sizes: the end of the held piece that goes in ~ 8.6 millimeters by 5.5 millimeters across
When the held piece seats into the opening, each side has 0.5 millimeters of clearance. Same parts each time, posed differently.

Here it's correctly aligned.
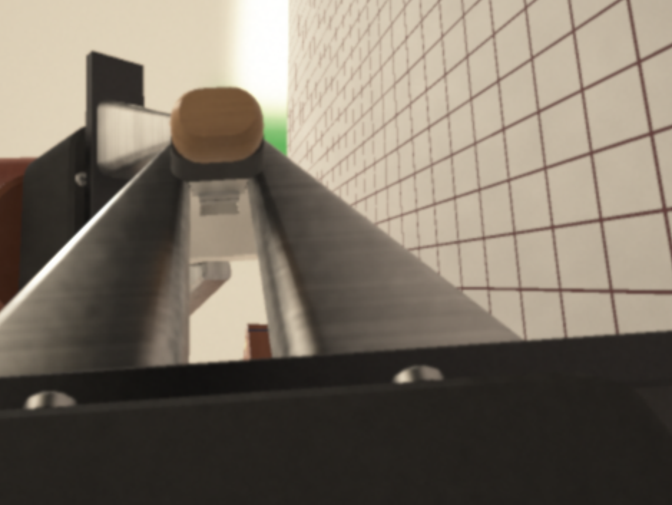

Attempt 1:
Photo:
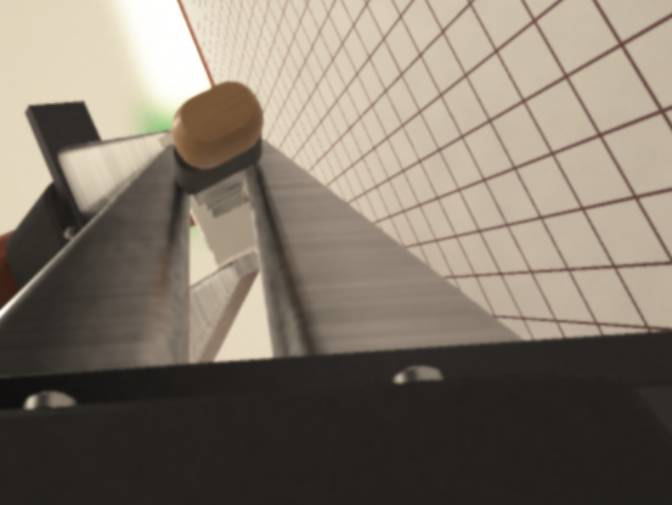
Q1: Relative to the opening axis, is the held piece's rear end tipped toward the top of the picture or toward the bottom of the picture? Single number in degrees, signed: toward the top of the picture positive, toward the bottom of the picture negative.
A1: 0

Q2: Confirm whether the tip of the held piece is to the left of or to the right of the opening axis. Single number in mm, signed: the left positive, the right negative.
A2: 2
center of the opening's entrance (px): [226, 197]
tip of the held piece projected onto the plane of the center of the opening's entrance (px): [219, 199]

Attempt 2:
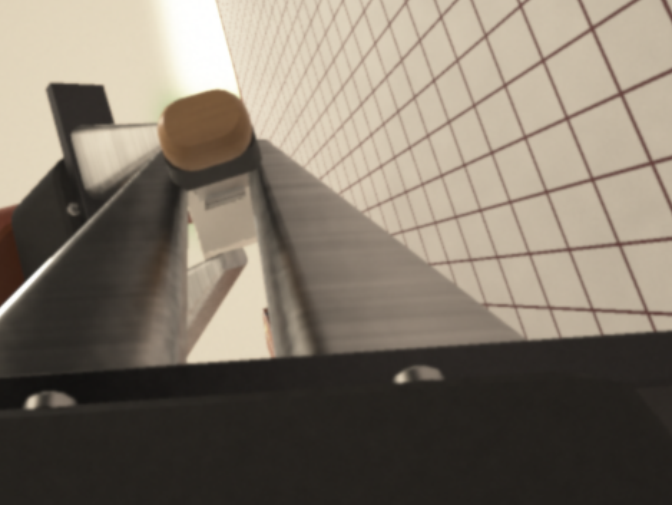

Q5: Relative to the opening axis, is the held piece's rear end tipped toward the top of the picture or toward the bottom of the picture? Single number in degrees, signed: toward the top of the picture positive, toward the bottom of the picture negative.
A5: -1

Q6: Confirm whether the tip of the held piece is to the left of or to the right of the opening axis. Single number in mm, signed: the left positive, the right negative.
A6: -1
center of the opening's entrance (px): [220, 192]
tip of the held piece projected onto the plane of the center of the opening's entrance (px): [224, 202]

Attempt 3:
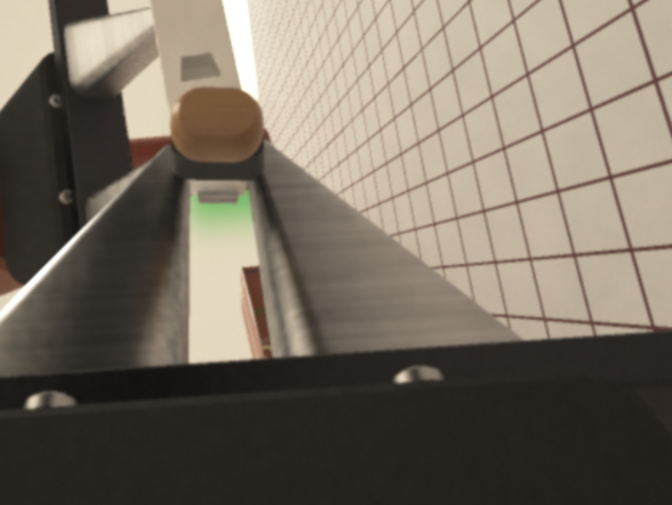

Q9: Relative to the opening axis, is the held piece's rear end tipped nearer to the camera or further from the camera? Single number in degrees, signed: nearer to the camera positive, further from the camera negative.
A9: 0

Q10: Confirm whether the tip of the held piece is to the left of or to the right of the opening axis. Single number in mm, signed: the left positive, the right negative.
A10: -4
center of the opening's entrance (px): [198, 66]
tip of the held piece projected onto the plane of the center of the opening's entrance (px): [218, 192]
